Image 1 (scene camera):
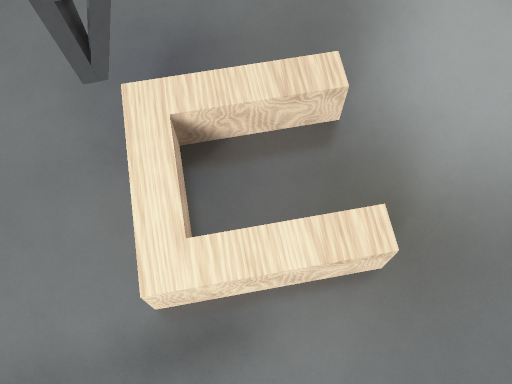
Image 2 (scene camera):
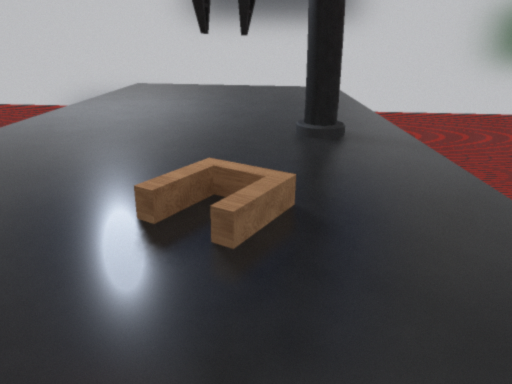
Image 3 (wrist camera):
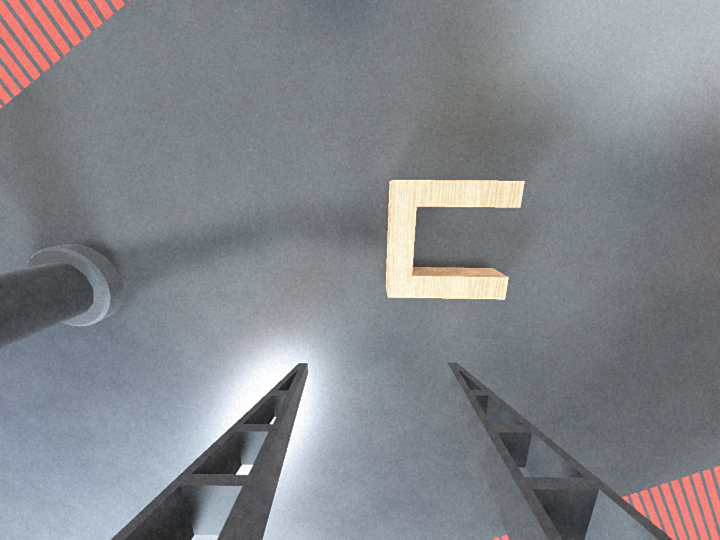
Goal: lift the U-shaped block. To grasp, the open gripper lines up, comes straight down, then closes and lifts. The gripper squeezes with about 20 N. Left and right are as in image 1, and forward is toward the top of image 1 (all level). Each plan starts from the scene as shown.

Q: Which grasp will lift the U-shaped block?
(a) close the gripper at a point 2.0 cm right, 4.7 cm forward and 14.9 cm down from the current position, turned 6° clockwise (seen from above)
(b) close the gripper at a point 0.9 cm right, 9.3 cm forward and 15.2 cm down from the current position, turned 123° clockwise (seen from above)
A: (a)

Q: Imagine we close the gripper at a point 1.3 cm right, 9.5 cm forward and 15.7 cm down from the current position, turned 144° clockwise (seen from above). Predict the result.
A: It slips out as the fingers close.

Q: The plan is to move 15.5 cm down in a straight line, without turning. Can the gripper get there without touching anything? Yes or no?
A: No
